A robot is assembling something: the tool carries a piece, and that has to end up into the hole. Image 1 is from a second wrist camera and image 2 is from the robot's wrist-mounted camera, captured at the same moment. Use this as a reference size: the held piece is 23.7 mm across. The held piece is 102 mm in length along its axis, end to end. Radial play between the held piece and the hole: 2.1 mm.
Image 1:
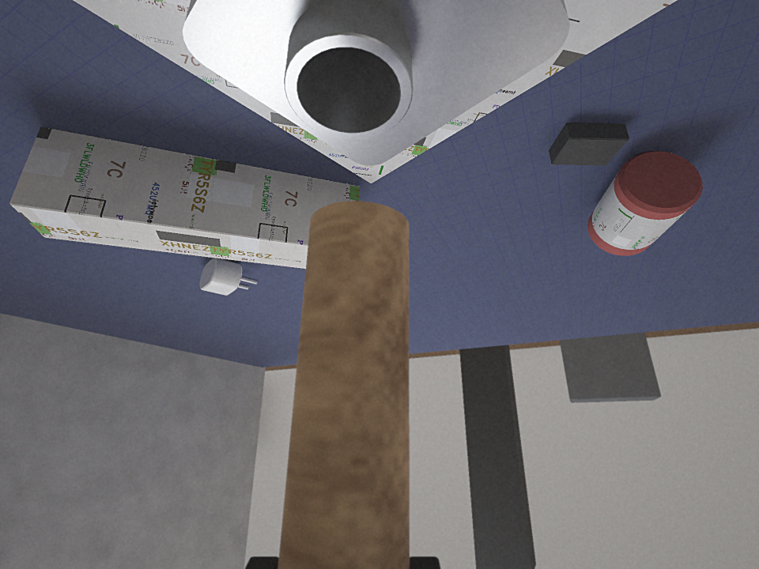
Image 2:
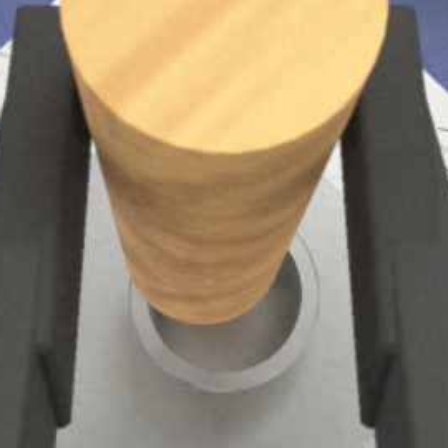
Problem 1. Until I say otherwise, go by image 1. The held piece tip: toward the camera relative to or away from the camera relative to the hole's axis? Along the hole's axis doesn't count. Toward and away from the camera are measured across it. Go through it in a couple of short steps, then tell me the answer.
Tip at (359, 226), hole at (349, 95)
Gap along the axis ≈ 38.2 mm
Pushed straight in, it lands at (362, 105)
Its miss has a component of 9.3 px away from the camera
Scale that way ≈ 2.96 px/mm
Offset = 9.3 / 2.96 = 3.1 mm
Final answer: Away

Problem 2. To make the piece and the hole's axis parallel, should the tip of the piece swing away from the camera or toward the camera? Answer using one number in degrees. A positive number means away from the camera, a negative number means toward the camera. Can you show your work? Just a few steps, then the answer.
If it were straight, the piece would be seen about 60° from end-on
It's seen about 63° from end-on
Its back end leans 63 - 60 = 3° away from the camera, so its tip points toward the camera
Final answer: 3

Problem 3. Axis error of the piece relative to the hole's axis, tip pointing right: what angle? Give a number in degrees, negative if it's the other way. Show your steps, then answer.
Tip at (359, 226)
50 mm back along its center line: (349, 453)
If it were straight, that would be at (355, 453)
The difference has a component of 5.5 px left
At about 5.12 px/mm, that's 5.5 / 5.12 = 1.1 mm
Its back end leans asin(1.1 / 50) = 1° that way, so its tip points right
Final answer: 1
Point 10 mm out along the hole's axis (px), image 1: (348, 124)
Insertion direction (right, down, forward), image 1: [0.00, -0.93, 0.36]
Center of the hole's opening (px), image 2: (224, 292)
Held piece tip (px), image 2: (202, 244)
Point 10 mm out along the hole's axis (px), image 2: (224, 286)
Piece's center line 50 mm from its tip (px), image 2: (209, 164)
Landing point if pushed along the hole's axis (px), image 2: (205, 273)
